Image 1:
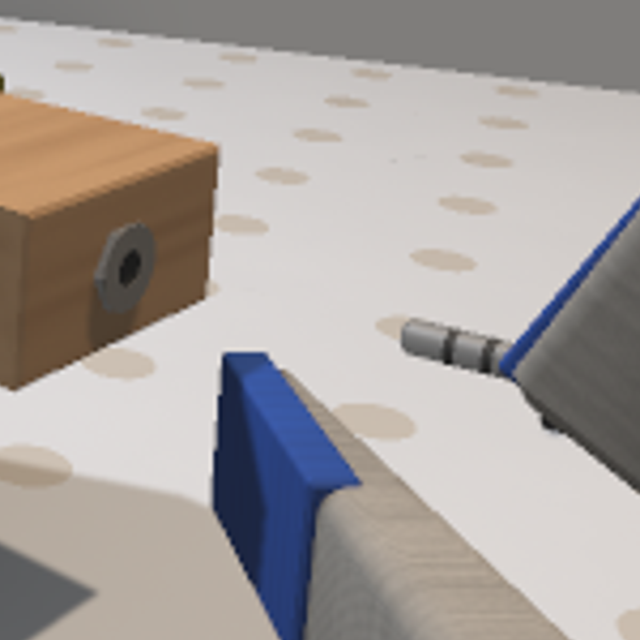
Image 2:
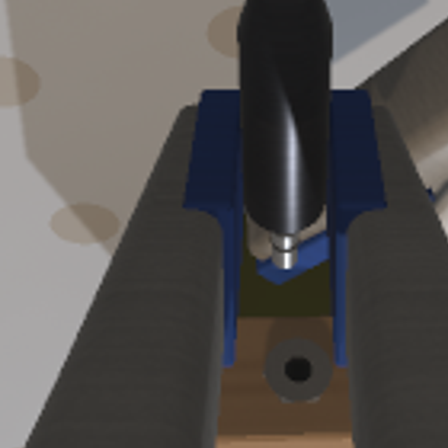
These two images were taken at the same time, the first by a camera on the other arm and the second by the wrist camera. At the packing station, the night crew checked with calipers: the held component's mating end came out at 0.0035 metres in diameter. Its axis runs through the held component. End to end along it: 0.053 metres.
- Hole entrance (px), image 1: x=129, y=268
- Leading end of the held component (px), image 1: x=405, y=334
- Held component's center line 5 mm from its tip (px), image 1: x=457, y=348
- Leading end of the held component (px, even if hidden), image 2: x=284, y=258
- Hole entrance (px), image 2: x=298, y=369
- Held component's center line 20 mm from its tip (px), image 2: x=284, y=169
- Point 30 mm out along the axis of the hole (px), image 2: x=310, y=251
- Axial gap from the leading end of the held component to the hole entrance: 29.3 mm
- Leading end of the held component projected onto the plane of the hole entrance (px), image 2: x=275, y=373
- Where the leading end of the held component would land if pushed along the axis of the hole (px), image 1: x=147, y=255
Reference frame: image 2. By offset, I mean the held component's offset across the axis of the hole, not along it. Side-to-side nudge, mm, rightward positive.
3.3 mm
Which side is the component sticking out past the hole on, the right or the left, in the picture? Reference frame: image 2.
left
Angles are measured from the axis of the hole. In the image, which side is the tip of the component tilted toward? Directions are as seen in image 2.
Right
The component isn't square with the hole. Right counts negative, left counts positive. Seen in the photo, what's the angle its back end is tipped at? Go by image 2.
2.5°
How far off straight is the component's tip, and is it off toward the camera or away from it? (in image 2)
2.2°, away from the camera
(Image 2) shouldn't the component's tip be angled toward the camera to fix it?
yes
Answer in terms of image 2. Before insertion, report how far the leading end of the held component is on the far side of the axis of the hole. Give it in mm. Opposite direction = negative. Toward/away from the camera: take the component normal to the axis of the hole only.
-1.1
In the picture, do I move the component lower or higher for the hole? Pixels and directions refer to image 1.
Move it lower in the picture.
